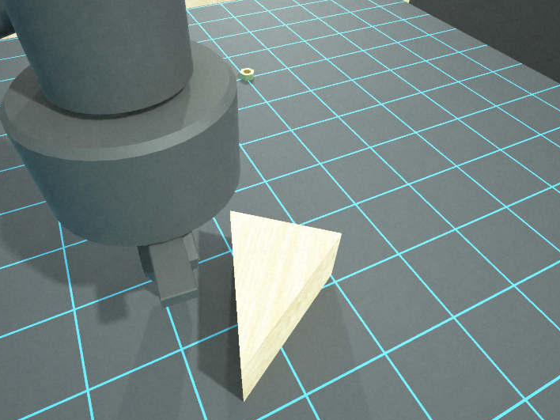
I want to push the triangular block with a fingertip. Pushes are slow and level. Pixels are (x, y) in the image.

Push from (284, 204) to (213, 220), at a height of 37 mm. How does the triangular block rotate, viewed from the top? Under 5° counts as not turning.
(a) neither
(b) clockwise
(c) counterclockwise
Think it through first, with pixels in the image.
In the image, it goes mostly left.
The center of mass is at (271, 283). Projected to the push's height, it's at (272, 267).
The push's line passes above the center of mass.
Pushing left, above the center of mass, turns it counterclockwise.
Answer: c
